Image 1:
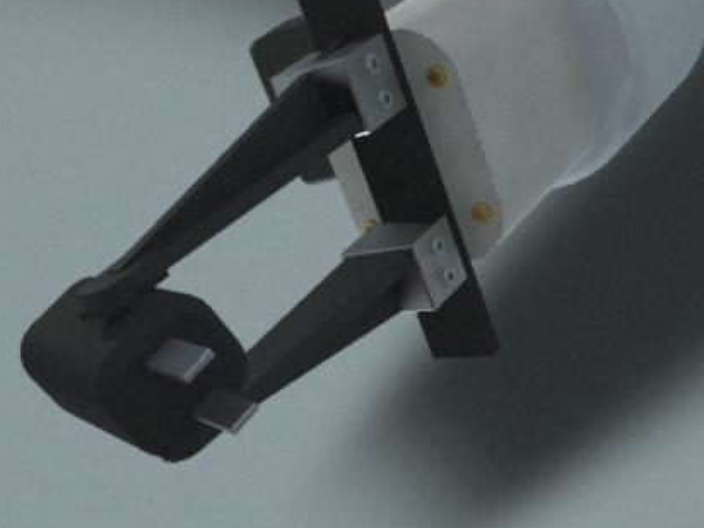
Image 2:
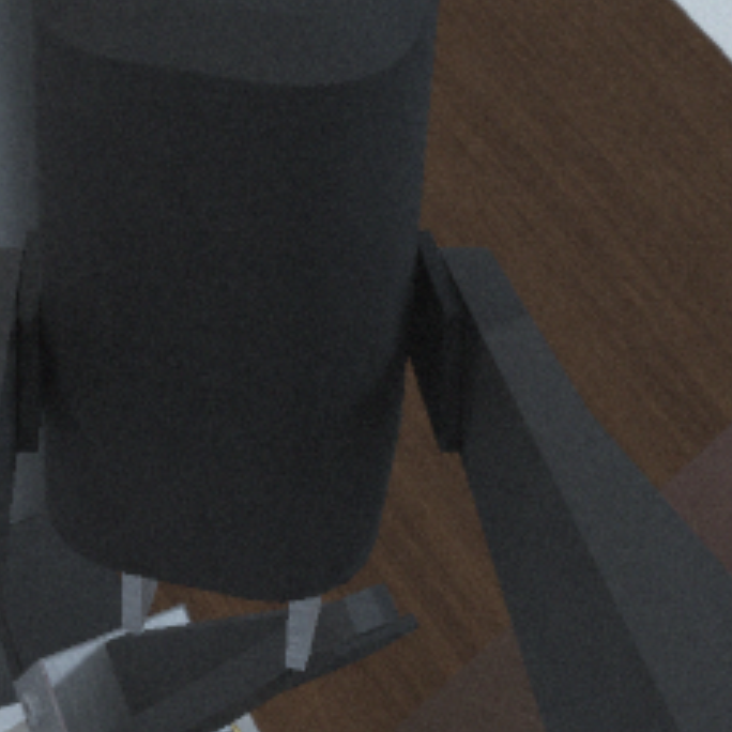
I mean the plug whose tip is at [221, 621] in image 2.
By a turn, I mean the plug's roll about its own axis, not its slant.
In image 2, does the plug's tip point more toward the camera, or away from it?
Away
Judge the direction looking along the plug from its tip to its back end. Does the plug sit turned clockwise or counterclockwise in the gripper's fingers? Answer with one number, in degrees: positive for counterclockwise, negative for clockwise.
15
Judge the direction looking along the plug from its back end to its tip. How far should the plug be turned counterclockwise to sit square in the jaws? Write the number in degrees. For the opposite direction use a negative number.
15
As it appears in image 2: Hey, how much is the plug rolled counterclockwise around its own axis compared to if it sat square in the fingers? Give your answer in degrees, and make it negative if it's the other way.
-15
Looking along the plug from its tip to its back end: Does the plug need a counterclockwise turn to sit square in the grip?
No
